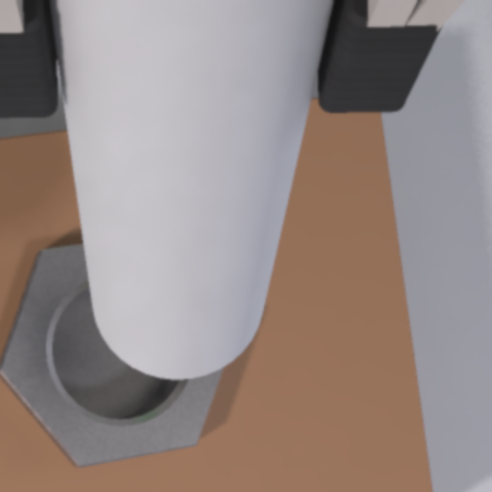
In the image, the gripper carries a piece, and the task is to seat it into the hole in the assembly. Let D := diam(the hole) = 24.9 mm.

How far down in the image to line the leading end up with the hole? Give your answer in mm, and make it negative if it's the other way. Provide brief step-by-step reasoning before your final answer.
Leading end at (177, 297), hole at (121, 350)
Gap along the axis ≈ 46.4 mm
Pushed straight in, it lands at (111, 328)
Its miss has a component of 21.9 px up in the image
Scale that way ≈ 5.61 px/mm
Offset = 21.9 / 5.61 = 3.9 mm
Answer: 3.9
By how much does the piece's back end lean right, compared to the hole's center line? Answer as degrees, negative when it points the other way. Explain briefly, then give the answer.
Leading end at (177, 297)
50 mm back along its center line: (186, 95)
If it were straight, that would be at (306, 238)
The difference has a component of 111.0 px left
At about 9.57 px/mm, that's 111.0 / 9.57 = 11.6 mm
Its back end leans asin(11.6 / 50) = 13° that way, so its leading end points right
Answer: -13
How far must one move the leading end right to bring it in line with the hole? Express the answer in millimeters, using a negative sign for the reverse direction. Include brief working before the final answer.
Leading end at (177, 297), hole at (121, 350)
Gap along the axis ≈ 46.4 mm
Pushed straight in, it lands at (111, 328)
Its miss has a component of 9.4 px left
Scale that way ≈ 5.41 px/mm
Offset = 9.4 / 5.41 = 1.7 mm
Answer: 1.7
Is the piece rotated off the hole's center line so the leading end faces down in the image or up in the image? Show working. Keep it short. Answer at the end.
Leading end at (177, 297)
50 mm back along its center line: (186, 95)
If it were straight, that would be at (306, 238)
The difference has a component of 144.1 px up in the image
At about 10.33 px/mm, that's 144.1 / 10.33 = 13.9 mm
Its back end leans asin(13.9 / 50) = 16° that way, so its leading end points down in the image
Answer: Down
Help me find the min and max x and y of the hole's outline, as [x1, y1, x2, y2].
[53, 280, 187, 419]
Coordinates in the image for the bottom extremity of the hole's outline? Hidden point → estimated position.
(121, 419)
